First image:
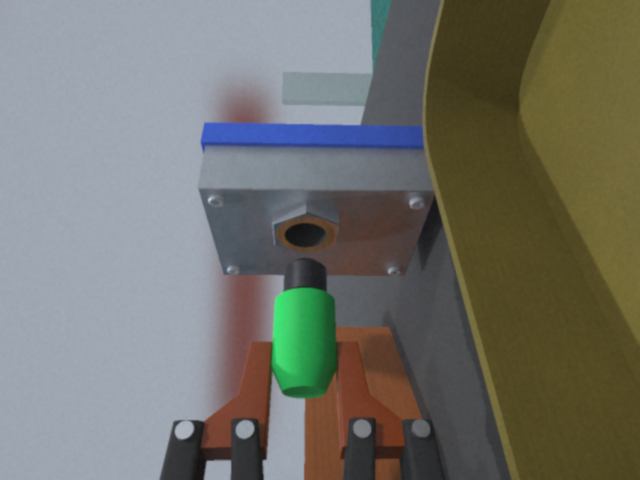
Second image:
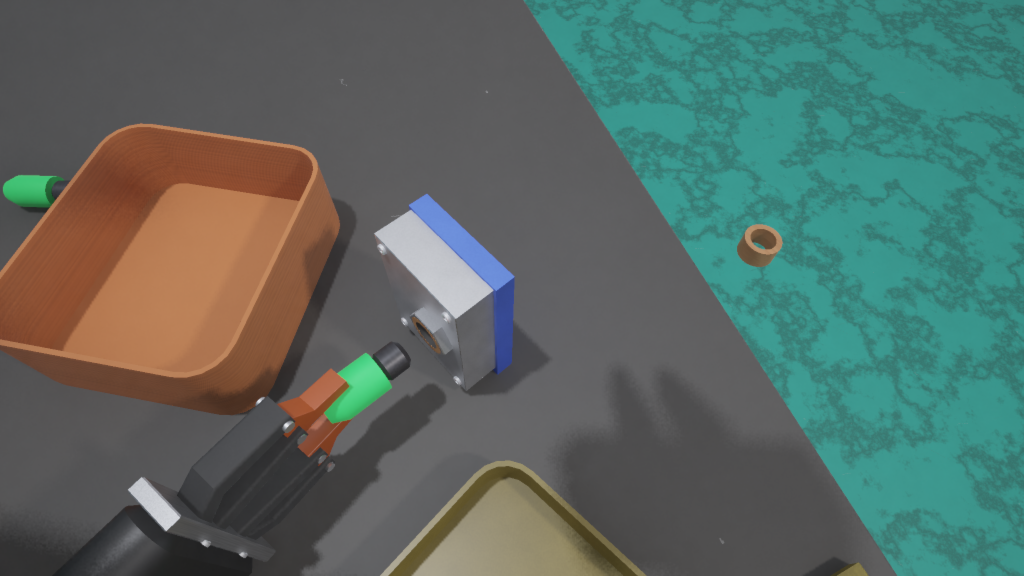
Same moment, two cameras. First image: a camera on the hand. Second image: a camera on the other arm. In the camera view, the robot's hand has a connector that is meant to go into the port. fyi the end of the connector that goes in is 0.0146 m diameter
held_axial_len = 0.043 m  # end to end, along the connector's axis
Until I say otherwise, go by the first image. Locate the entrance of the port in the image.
(305, 235)
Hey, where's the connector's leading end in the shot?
(305, 265)
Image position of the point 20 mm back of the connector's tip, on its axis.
(304, 319)
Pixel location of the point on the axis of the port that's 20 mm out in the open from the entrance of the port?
(305, 284)
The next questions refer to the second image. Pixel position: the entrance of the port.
(426, 335)
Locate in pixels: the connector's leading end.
(404, 351)
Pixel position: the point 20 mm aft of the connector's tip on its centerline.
(367, 378)
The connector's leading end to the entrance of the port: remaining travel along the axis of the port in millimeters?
12.5 mm
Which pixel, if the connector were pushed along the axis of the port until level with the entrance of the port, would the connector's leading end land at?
(425, 335)
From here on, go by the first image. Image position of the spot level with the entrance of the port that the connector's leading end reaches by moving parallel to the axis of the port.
(305, 235)
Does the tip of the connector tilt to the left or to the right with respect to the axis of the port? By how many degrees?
0°
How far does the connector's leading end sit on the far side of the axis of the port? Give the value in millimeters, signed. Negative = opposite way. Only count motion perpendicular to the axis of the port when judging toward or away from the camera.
0.2
